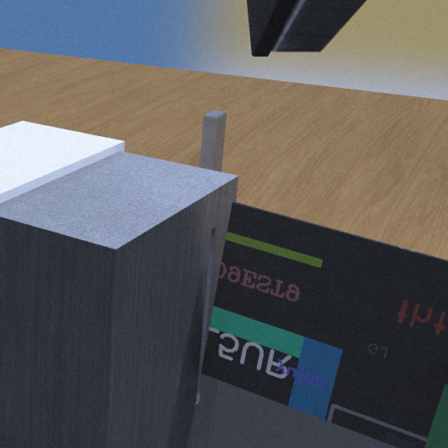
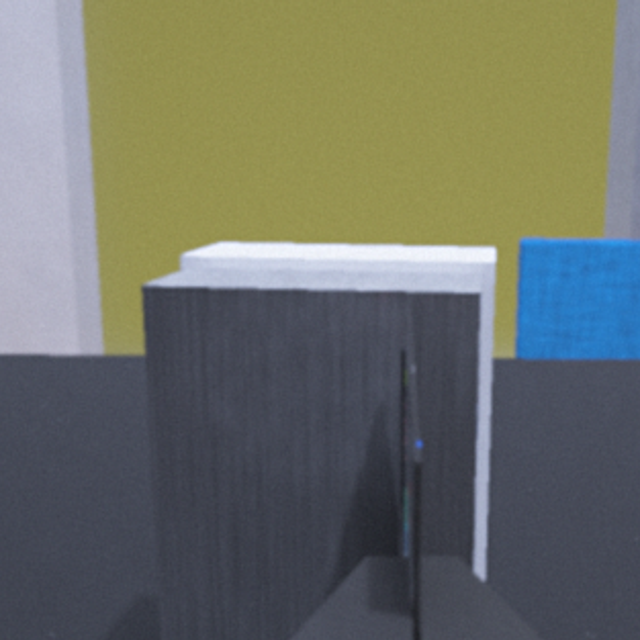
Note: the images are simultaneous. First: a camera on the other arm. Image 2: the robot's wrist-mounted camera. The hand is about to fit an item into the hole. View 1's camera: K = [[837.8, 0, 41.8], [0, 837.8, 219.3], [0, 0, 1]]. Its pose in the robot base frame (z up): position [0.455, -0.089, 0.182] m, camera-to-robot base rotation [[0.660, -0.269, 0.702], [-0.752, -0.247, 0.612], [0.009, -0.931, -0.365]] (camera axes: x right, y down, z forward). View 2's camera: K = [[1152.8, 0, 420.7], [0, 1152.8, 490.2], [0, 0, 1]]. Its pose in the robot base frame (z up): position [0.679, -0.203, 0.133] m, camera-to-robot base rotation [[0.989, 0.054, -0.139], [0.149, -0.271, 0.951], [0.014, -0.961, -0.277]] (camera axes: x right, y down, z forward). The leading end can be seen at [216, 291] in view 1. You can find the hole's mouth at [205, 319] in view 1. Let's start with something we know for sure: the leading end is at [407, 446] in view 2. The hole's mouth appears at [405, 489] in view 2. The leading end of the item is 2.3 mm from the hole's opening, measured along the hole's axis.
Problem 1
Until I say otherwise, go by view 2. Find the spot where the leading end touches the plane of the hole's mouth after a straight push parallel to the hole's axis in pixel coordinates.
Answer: [408, 443]

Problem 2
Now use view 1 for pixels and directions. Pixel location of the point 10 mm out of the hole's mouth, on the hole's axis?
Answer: [238, 329]

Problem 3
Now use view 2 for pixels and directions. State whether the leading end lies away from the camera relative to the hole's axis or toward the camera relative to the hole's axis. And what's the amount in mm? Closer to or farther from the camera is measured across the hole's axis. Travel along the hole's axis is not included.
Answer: toward, 9.1 mm

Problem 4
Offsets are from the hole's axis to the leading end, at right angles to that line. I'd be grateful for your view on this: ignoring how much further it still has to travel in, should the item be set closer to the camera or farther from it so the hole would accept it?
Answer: farther

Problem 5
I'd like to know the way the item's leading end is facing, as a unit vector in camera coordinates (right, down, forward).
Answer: [-0.02, -0.35, 0.94]

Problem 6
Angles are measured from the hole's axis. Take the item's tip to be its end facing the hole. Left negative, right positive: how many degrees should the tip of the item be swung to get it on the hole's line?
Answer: 6°

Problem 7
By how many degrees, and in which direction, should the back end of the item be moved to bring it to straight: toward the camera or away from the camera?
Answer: 3°, toward the camera

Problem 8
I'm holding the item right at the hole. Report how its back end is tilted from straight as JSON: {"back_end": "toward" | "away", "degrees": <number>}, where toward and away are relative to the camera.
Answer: {"back_end": "away", "degrees": 3}

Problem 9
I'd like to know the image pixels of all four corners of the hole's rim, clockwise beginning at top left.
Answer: [400, 350], [414, 350], [410, 620], [398, 619]

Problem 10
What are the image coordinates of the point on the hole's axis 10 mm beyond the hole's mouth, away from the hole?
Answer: [401, 504]

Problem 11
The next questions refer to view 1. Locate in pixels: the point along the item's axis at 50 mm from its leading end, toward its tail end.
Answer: [404, 352]

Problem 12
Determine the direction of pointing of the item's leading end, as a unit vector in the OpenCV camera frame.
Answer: [-0.85, -0.27, 0.45]

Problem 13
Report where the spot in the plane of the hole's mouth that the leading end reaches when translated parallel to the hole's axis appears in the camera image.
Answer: [208, 288]

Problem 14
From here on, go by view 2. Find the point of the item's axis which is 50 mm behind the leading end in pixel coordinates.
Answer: [411, 550]
